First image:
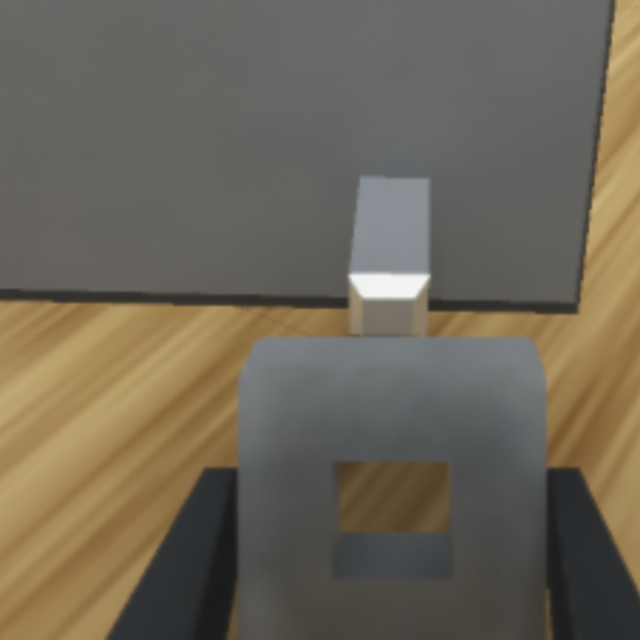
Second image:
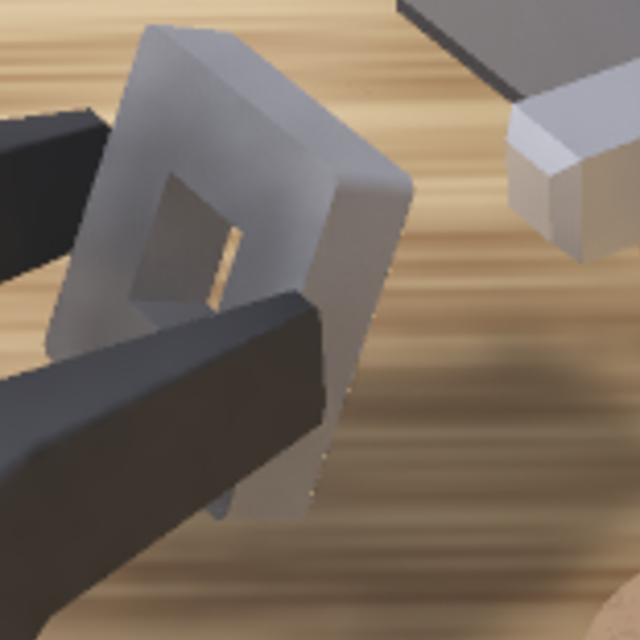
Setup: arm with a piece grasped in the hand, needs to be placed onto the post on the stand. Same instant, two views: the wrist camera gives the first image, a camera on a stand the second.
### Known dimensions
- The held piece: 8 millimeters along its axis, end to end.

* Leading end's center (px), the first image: (394, 478)
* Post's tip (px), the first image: (387, 316)
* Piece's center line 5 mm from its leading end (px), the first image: (393, 503)
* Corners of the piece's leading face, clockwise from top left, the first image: (251, 336), (537, 335), (537, 619), (251, 621)
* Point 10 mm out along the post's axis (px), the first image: (384, 374)
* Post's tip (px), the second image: (528, 191)
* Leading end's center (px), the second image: (263, 271)
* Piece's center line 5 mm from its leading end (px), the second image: (214, 268)
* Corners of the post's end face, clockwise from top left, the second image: (506, 140), (549, 176), (550, 242), (507, 206)
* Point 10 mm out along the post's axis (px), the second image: (430, 227)
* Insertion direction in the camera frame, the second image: [0.84, -0.27, 0.46]
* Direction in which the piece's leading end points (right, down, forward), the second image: [0.78, 0.11, 0.61]
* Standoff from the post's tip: 27.4 mm
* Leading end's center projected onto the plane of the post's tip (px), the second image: (539, 169)
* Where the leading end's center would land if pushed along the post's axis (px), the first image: (401, 298)
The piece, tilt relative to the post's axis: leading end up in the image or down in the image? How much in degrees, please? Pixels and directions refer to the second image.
Down, 19°
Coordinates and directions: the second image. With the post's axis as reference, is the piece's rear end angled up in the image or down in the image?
Up
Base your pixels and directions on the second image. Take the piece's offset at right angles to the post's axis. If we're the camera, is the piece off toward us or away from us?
toward us
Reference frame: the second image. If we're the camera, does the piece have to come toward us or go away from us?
away from us
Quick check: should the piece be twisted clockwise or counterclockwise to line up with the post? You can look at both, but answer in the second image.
clockwise
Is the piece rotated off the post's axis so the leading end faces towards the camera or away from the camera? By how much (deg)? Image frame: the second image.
Away, 15°
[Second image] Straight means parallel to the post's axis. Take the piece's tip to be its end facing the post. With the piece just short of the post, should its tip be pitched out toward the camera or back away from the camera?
Out toward the camera
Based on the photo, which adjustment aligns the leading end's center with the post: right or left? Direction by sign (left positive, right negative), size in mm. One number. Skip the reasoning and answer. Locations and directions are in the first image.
1.8
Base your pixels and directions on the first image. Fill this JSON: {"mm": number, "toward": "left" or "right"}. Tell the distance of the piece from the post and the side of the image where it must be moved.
{"mm": 1.8, "toward": "left"}
